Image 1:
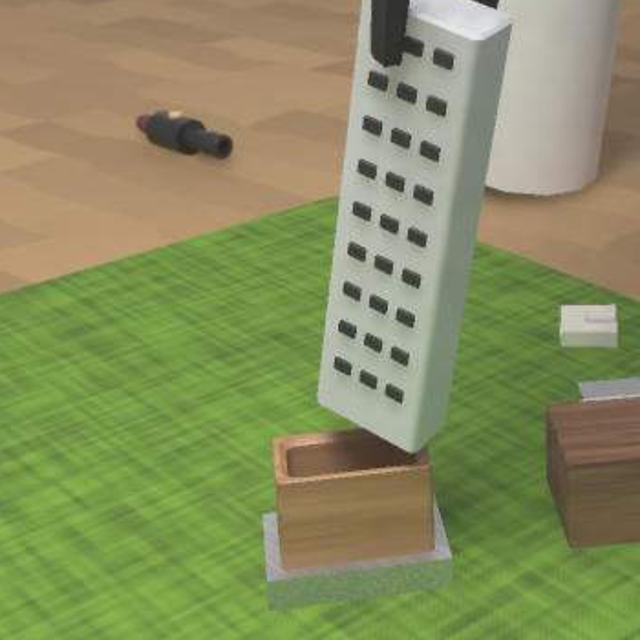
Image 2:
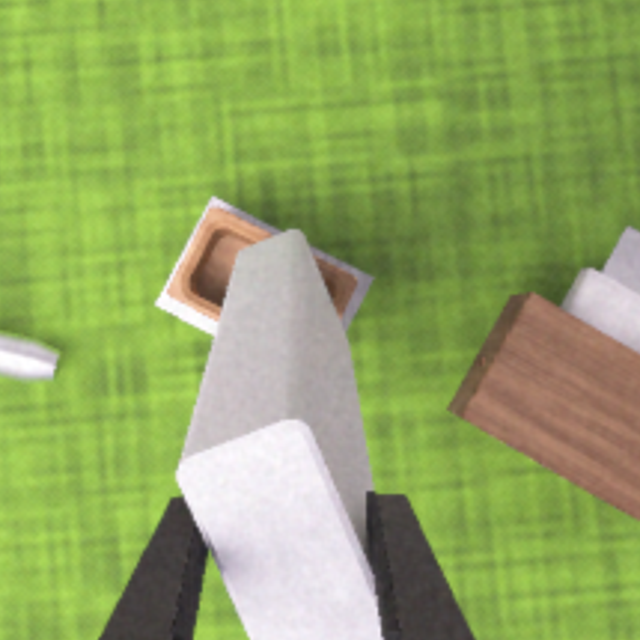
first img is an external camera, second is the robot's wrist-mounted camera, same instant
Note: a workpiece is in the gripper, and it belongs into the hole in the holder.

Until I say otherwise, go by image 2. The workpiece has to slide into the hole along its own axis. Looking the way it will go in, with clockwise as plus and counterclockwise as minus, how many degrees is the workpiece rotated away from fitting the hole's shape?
+41°
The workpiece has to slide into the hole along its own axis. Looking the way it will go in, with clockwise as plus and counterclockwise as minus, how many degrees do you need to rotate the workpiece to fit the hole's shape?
-41°
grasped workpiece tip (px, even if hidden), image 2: x=293, y=301
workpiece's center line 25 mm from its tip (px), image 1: x=390, y=339
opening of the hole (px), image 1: x=350, y=450
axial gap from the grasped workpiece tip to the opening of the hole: 10 mm
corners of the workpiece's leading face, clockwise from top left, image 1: x=317, y=402, x=350, y=374, x=442, y=424, x=412, y=454
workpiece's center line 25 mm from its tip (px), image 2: x=293, y=331
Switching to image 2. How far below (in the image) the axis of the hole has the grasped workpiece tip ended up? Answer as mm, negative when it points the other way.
4
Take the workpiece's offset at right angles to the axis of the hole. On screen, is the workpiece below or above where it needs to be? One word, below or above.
below
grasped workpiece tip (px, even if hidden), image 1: x=380, y=413
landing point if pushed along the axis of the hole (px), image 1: x=381, y=447
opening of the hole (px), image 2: x=262, y=286
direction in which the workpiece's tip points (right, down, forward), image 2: [0.01, -0.19, 0.98]
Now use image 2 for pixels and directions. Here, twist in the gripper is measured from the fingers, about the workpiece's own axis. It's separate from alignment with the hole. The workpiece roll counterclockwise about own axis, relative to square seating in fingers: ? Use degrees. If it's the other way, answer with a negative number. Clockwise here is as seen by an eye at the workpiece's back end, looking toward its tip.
21
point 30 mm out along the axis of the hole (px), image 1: x=345, y=347
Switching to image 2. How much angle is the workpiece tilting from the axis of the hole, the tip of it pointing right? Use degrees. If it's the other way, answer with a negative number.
1
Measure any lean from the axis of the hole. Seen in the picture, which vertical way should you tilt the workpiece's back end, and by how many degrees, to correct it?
Up, 16°
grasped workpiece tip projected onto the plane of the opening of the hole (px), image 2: x=293, y=302
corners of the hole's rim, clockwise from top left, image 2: x=217, y=222, x=341, y=285, x=307, y=352, x=183, y=288
